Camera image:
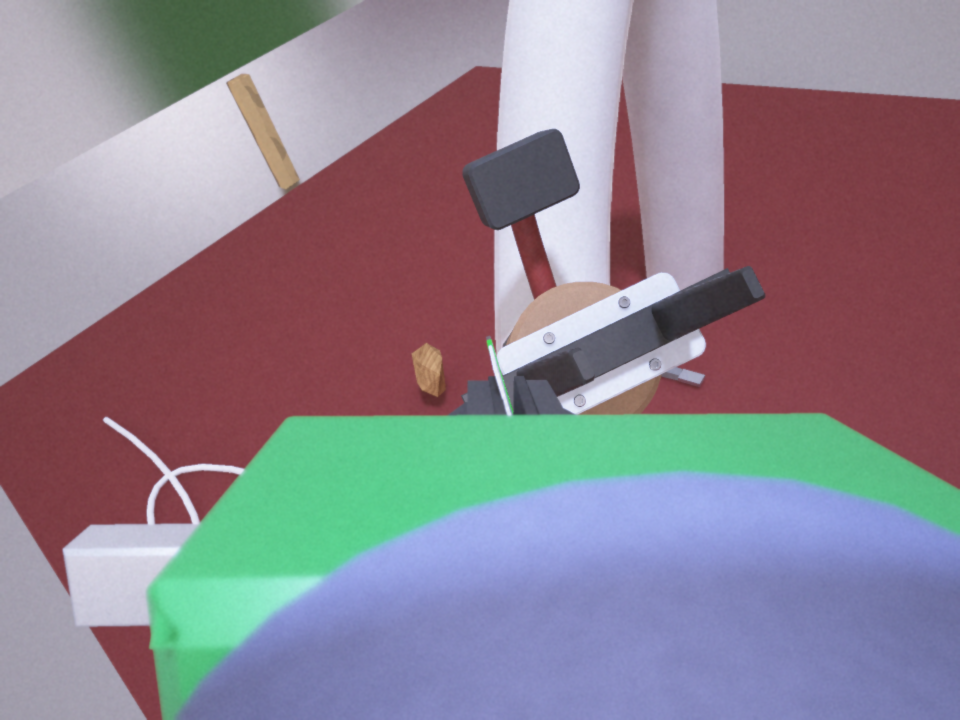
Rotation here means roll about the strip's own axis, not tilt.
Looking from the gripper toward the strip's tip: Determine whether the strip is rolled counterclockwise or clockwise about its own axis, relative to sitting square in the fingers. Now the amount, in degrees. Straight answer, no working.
Counterclockwise, 17°

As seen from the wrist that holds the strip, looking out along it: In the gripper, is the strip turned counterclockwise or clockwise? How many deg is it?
Counterclockwise, 17°

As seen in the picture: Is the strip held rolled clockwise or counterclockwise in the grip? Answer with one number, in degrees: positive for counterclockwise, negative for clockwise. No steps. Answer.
+17

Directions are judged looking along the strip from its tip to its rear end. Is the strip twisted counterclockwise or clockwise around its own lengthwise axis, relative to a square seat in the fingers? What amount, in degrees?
Clockwise, 17°
